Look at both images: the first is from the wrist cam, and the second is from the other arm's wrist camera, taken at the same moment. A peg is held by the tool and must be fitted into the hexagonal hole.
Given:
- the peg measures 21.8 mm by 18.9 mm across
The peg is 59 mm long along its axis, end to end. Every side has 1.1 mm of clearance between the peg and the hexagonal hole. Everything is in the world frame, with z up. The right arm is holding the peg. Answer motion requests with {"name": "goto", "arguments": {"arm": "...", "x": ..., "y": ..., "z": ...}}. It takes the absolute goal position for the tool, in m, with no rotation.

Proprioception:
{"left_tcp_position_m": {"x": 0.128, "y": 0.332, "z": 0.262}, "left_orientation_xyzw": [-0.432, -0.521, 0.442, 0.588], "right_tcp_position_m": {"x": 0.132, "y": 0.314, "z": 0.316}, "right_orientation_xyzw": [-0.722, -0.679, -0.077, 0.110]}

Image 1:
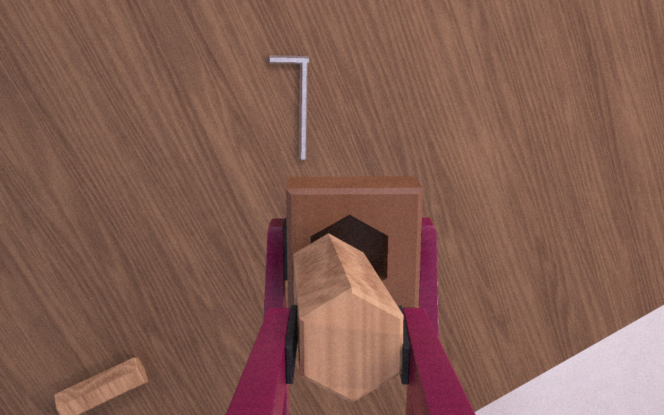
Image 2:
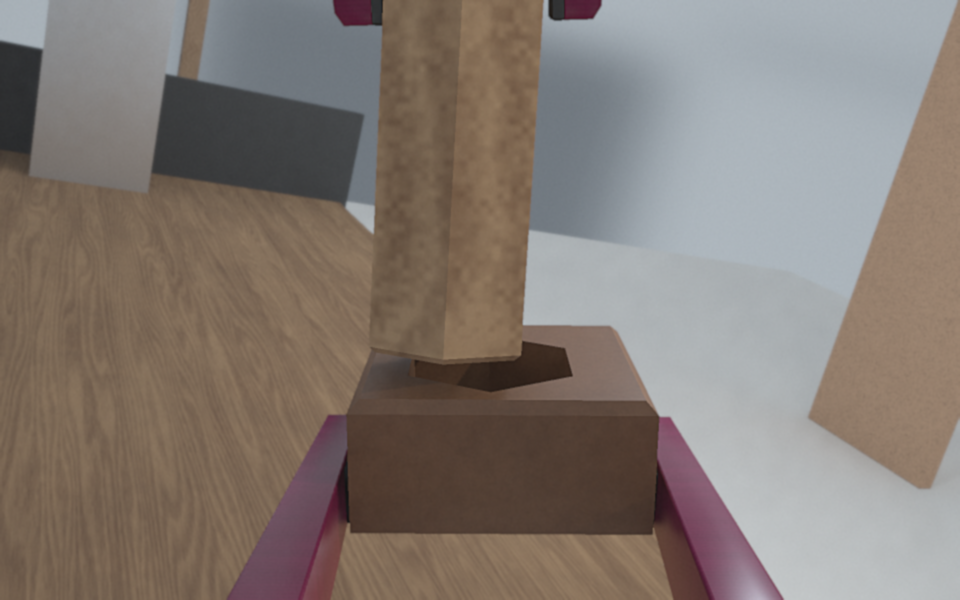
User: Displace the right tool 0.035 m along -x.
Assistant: {"name": "goto", "arguments": {"arm": "right", "x": 0.097, "y": 0.314, "z": 0.316}}
